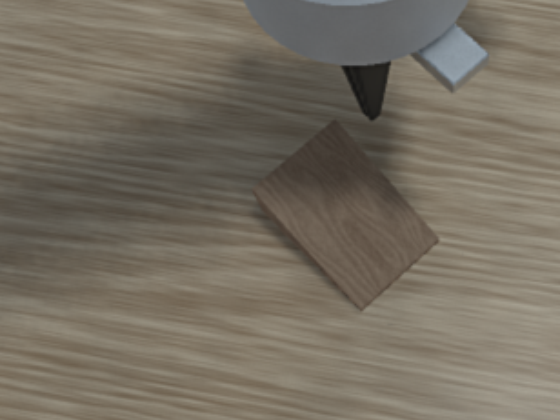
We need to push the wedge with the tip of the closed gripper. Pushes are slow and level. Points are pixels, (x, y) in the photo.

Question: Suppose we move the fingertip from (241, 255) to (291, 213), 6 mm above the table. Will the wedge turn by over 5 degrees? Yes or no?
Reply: Yes
